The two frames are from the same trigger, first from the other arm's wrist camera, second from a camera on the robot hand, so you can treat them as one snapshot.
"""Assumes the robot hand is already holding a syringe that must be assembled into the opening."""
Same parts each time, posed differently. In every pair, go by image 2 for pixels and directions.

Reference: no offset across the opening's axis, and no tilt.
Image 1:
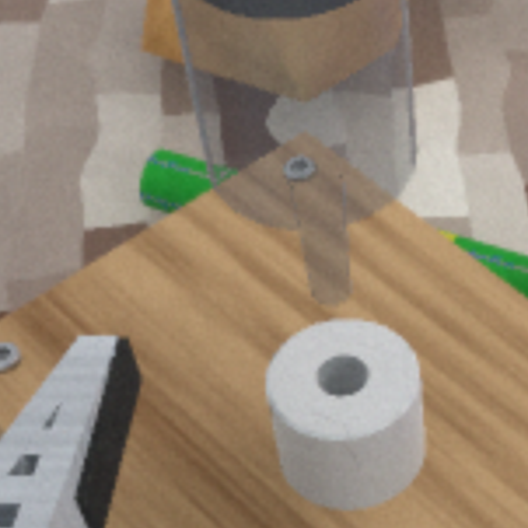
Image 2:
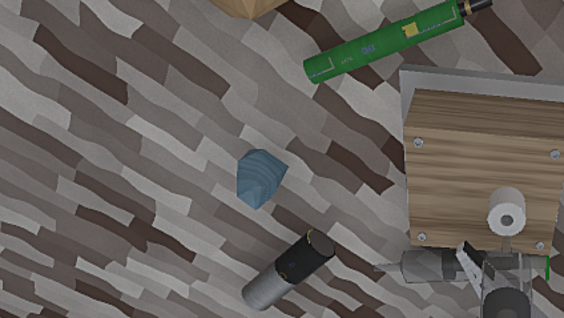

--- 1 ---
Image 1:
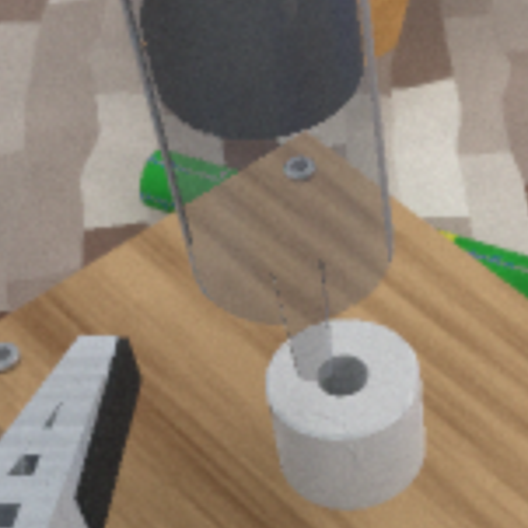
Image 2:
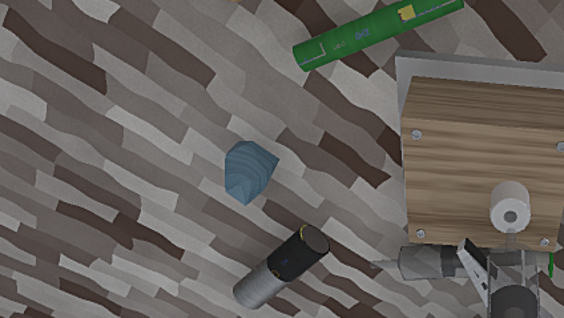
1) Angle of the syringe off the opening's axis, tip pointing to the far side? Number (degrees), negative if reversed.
-2
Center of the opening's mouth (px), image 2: (510, 216)
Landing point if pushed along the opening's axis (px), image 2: (510, 224)
